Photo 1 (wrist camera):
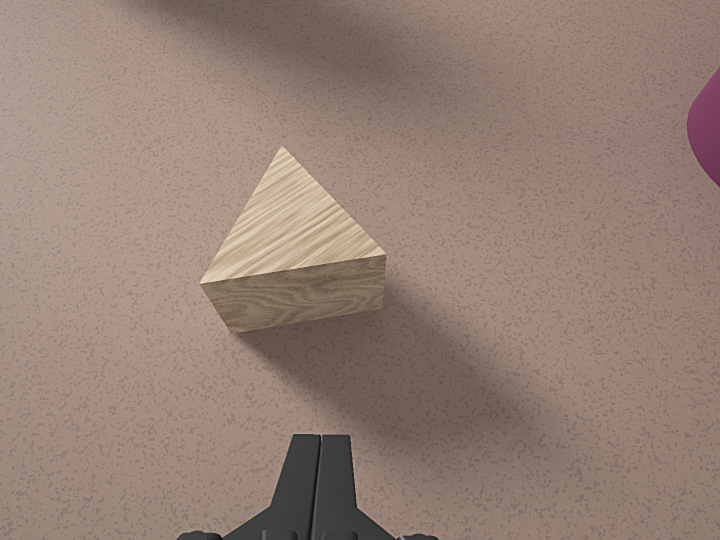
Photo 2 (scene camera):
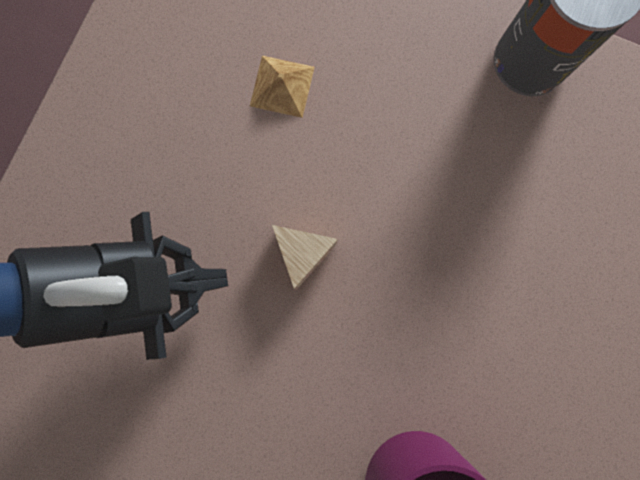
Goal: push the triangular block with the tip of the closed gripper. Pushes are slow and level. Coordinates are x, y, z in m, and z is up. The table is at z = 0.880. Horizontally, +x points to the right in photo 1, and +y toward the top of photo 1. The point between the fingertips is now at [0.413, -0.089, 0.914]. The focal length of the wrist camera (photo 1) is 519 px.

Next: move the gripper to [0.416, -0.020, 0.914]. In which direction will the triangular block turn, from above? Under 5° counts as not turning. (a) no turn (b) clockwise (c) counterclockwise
c
